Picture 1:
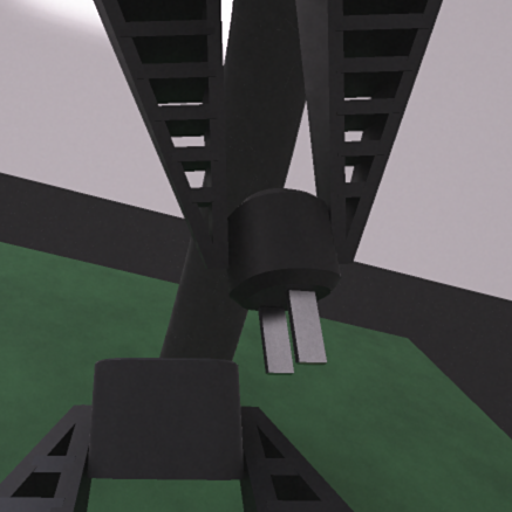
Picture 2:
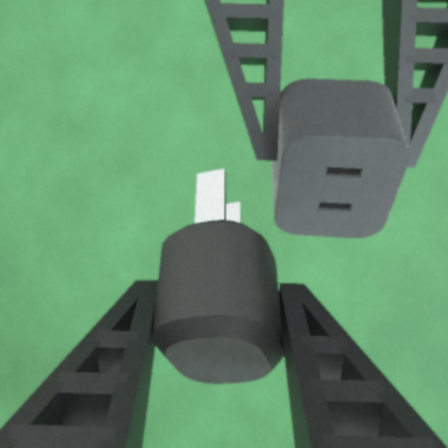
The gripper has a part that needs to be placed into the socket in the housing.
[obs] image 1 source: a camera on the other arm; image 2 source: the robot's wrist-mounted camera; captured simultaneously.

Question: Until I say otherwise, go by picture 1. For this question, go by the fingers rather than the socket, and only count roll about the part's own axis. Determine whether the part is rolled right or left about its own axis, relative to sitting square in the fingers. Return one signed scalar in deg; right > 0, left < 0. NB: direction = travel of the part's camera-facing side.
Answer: 18

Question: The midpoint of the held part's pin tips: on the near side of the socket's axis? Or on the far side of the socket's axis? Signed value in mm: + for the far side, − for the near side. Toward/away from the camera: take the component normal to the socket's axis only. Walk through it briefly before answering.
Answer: Picture 1: tip at (295, 370), socket at (164, 372)
Picture 2: tip at (220, 189), socket at (339, 190)
Let g be the gap along the axis, d the offset away from picture 1's camera, and s the offset to the right in picture 1
s ≈ 27.3 mm
In picture 1 it looks 0.7 mm out along the axis: 0.99 g - 0.15 d + 0.02 s = 0.7
In picture 2 it looks -3.2 mm out along the axis: 0.79 g + 0.57 d - 0.23 s = -3.2
Solving: g = 0.8 mm, d = 4.3 mm
Answer: 4.3

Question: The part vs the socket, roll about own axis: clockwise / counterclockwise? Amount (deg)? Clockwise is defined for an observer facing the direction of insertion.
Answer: 18° counterclockwise

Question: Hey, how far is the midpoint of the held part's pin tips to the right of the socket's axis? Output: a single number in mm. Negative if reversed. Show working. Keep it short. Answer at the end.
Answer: Tip at (295, 370), socket at (164, 372)
Gap along the axis ≈ 0.8 mm
Pushed straight in, it lands at (295, 374)
Its miss has a component of 130.4 px right
Scale that way ≈ 4.78 px/mm
Offset = 130.4 / 4.78 = 27.3 mm
Answer: 27.3

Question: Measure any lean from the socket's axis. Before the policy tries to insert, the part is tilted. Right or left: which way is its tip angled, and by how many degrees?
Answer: Right, 3 degrees
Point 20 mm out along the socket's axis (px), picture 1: (165, 281)
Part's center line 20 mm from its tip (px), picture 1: (282, 280)
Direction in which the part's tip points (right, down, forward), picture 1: [0.03, 0.90, -0.43]
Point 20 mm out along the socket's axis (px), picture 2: (351, 269)
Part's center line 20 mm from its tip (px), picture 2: (219, 267)
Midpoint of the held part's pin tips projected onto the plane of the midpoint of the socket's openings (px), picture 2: (220, 186)

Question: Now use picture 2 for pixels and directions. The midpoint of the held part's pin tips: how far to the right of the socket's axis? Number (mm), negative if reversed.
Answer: -27.5

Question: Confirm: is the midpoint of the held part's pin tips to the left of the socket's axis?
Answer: Yes
